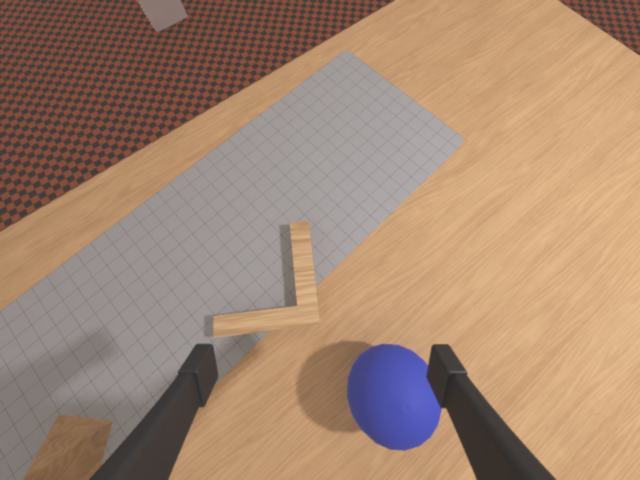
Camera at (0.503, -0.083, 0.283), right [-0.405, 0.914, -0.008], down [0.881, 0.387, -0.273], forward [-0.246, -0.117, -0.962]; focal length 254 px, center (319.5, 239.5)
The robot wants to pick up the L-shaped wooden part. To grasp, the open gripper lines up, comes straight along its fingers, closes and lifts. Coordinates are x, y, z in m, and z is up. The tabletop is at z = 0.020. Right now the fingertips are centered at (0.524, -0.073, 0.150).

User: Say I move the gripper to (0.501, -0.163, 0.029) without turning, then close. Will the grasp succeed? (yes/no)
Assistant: no

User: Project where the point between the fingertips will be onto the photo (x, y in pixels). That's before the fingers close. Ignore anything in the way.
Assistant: (250, 276)
